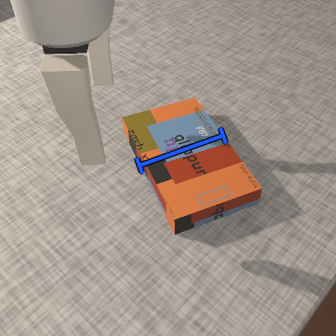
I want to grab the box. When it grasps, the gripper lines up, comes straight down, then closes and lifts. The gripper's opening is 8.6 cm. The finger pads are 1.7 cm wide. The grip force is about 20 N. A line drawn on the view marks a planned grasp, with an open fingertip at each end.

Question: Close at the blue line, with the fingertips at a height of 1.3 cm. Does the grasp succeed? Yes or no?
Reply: Yes
